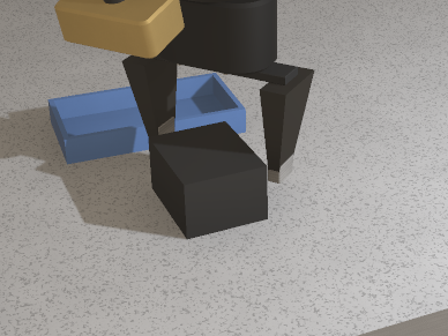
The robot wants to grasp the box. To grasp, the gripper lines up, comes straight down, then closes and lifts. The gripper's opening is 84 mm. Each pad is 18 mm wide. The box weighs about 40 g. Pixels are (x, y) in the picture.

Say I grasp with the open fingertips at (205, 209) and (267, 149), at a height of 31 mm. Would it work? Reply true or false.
false
